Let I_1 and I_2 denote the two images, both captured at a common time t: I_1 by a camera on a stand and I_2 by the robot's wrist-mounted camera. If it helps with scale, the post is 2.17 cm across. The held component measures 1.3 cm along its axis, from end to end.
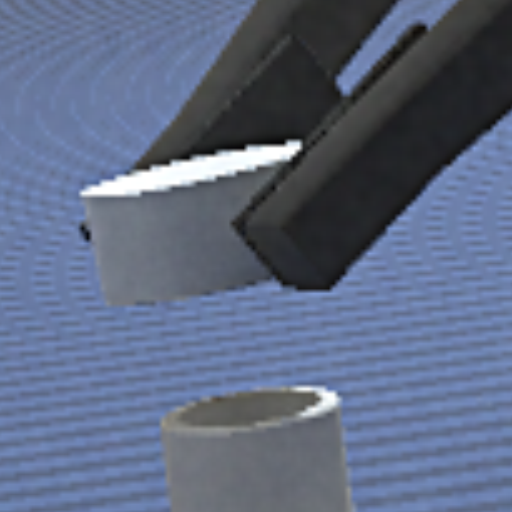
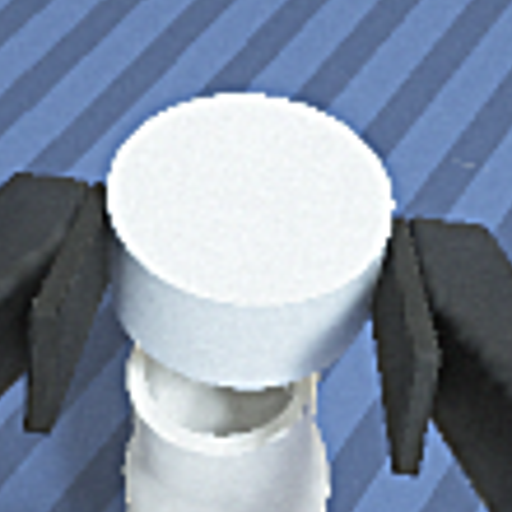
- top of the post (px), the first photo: (249, 408)
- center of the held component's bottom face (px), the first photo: (217, 279)
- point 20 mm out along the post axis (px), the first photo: (228, 244)
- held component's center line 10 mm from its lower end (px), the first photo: (200, 197)
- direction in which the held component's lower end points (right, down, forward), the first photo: [0.20, 0.98, 0.03]
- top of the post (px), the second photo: (222, 368)
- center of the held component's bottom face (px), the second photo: (241, 280)
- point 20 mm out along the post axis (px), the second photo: (219, 261)
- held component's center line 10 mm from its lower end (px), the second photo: (248, 216)
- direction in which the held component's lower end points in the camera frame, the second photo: [-0.07, 0.63, 0.78]
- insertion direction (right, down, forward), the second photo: [0.01, 0.60, 0.80]
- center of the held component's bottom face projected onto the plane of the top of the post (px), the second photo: (241, 362)
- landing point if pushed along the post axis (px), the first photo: (233, 407)
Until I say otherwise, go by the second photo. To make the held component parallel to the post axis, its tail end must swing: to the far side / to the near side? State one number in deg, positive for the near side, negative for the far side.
+2
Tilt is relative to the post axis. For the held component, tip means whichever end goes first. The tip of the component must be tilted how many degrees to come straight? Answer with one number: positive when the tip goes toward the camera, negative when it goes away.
-2°
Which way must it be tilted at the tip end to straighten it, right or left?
right
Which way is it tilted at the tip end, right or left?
left
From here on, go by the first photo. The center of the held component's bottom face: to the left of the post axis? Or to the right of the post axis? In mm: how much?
2 mm left
